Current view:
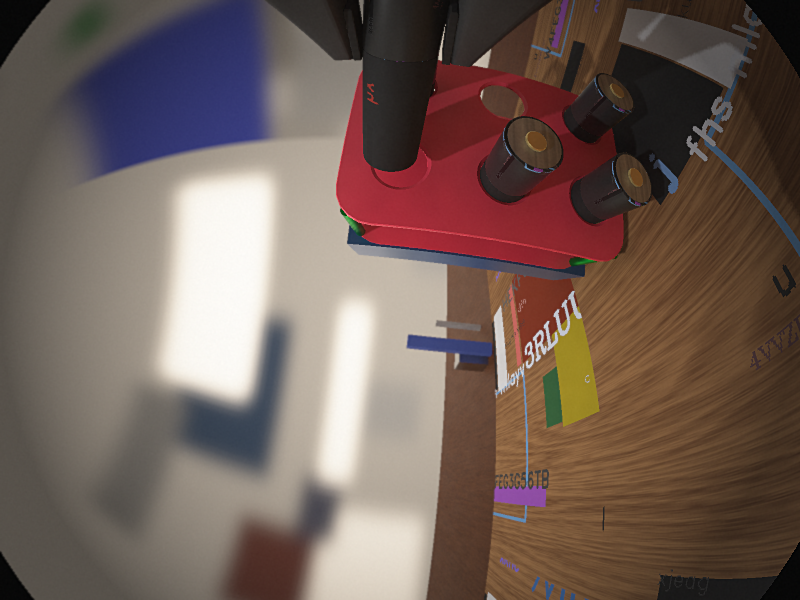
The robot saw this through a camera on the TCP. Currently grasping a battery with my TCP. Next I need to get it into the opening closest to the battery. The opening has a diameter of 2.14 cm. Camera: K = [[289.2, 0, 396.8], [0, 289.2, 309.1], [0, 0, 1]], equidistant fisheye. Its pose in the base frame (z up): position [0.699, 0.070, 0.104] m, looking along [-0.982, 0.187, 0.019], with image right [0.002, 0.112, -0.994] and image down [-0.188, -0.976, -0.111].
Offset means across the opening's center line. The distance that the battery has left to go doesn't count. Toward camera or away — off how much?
2.9 mm away from the camera.
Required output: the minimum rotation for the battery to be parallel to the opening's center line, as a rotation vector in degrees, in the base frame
[-1, -4, -17]
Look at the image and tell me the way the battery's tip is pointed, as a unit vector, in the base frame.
[-1.00, -0.07, 0.07]
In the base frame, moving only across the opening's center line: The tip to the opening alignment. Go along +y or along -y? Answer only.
-y
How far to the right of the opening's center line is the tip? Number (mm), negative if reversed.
-3.9
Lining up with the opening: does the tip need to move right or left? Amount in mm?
3.9 mm right
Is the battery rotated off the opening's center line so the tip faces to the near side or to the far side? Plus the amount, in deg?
16.0° to the near side
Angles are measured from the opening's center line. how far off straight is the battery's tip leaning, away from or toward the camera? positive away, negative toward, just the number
-16.0°
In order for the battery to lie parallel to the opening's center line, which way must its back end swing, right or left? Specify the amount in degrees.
6.8° left
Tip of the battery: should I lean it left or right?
Right.
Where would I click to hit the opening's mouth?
(400, 162)
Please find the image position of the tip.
(390, 153)
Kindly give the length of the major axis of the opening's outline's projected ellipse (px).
54
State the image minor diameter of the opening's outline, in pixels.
46
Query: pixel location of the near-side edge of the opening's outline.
(402, 186)
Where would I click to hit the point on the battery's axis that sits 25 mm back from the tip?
(395, 102)
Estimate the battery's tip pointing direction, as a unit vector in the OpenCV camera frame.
[-0.08, 0.24, 0.97]
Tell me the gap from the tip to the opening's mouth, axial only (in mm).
3.0
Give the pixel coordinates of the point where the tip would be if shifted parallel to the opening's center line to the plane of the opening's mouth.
(390, 156)
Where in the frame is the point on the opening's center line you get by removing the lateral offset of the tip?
(400, 158)
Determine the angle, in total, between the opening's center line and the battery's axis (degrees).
17.4
